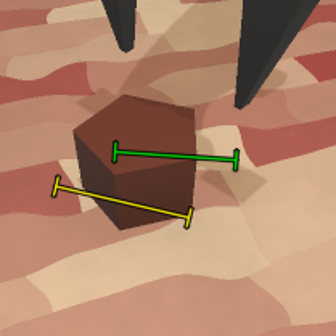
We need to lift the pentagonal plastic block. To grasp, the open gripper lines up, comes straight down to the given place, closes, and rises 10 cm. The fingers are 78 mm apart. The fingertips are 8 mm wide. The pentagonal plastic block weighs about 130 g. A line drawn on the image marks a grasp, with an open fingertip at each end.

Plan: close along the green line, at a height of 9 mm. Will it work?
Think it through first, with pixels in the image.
Open fingertips: (115, 151) and (236, 160)
Way in: a finger hits the pentagonal plastic block at (112, 103).
Answer: No
